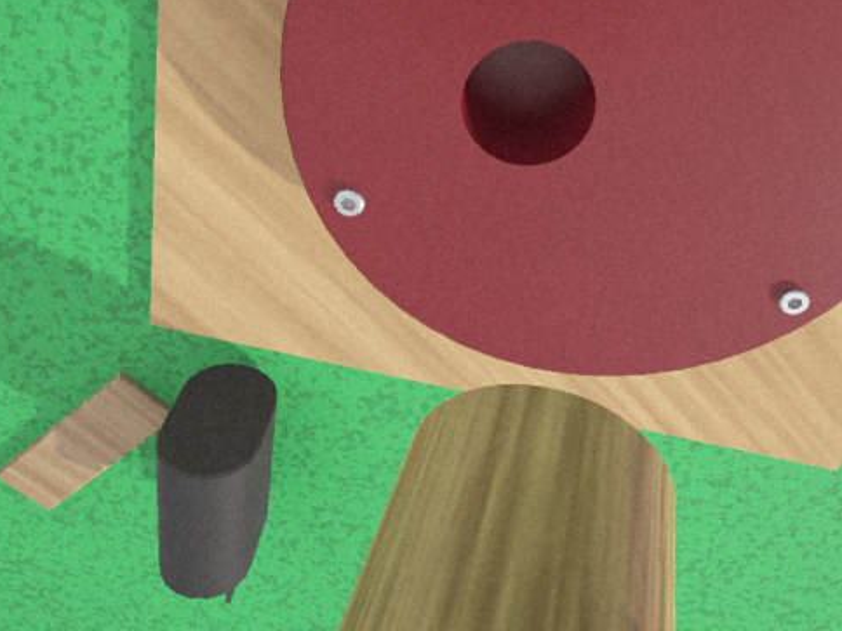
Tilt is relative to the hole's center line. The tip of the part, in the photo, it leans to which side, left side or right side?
right

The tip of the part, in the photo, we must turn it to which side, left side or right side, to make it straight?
left

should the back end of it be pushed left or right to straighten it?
right
